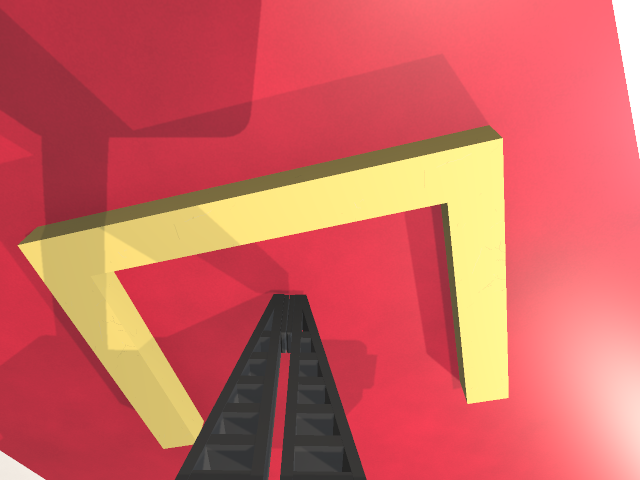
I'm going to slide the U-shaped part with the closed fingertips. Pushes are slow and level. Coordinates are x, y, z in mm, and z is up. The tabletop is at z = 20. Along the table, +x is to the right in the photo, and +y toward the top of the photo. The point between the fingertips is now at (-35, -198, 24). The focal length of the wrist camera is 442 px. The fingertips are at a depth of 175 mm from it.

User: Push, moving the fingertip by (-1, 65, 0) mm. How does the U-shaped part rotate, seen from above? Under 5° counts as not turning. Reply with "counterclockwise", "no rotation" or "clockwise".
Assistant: no rotation
